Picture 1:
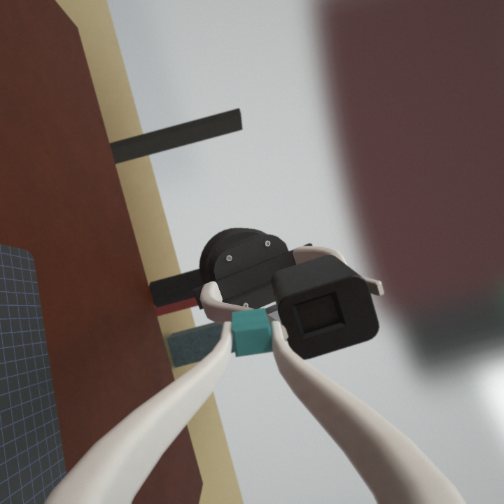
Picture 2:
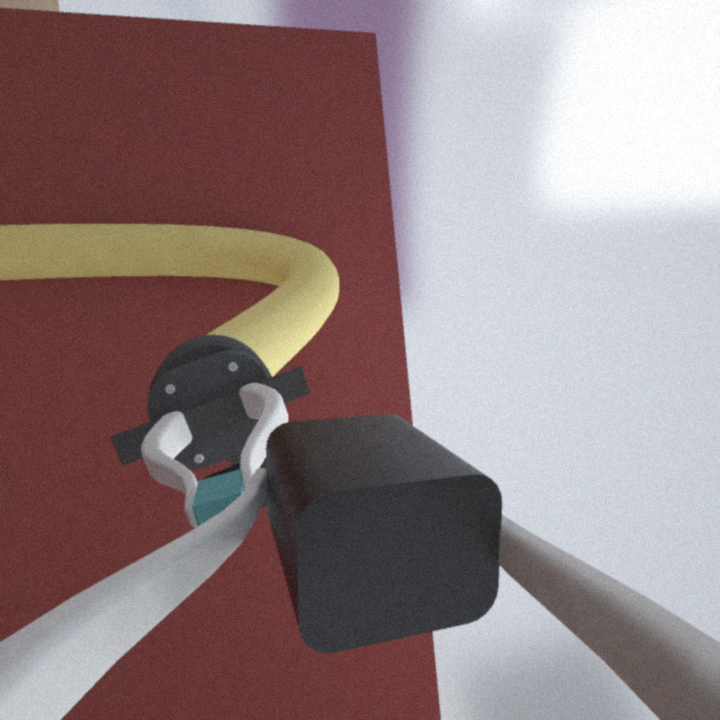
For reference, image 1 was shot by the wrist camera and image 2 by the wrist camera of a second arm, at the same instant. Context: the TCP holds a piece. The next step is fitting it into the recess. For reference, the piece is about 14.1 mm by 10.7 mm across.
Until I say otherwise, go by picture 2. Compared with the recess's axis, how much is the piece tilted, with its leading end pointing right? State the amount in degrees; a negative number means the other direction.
-3
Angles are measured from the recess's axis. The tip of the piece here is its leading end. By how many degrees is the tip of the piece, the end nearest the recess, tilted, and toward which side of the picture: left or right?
3° to the left
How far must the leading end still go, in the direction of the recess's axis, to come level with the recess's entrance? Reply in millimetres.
7.4 mm
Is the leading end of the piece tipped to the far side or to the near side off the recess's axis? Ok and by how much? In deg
Near side, 3 degrees
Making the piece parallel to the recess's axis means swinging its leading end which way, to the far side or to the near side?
Far side
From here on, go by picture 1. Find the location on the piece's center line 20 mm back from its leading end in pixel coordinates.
(252, 338)
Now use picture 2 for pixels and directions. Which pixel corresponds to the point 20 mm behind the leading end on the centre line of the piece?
(223, 493)
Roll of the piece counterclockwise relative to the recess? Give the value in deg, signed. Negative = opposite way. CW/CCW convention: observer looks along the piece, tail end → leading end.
-11
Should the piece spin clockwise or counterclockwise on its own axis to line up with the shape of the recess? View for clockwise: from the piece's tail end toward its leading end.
Counterclockwise
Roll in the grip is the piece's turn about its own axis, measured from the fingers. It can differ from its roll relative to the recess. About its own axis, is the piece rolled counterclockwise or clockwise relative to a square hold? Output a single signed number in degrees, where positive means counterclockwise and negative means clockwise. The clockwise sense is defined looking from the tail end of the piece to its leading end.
7
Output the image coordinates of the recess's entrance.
(327, 482)
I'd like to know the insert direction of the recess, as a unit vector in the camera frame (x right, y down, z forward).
[0.29, 0.14, -0.95]
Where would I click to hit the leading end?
(221, 518)
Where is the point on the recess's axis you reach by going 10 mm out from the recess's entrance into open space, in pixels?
(319, 470)
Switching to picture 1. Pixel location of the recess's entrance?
(319, 315)
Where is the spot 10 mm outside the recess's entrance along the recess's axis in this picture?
(323, 323)
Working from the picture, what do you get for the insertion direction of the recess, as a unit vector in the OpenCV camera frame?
[-0.01, -0.17, 0.98]
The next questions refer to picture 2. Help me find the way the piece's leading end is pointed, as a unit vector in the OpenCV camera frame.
[0.23, 0.11, -0.97]
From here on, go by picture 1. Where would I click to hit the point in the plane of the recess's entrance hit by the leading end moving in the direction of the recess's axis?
(249, 315)
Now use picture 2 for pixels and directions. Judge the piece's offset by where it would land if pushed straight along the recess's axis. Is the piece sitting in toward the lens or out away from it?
out
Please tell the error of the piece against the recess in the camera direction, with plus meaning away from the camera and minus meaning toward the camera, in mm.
+2.1 mm
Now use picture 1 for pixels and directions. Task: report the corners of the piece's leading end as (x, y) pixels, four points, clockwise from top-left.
(234, 313), (262, 309), (265, 329), (237, 333)
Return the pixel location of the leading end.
(249, 321)
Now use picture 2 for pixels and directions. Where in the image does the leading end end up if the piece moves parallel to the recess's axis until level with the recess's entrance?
(222, 529)
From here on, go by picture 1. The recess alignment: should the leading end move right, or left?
Right
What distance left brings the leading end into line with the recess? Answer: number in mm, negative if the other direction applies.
-30.3
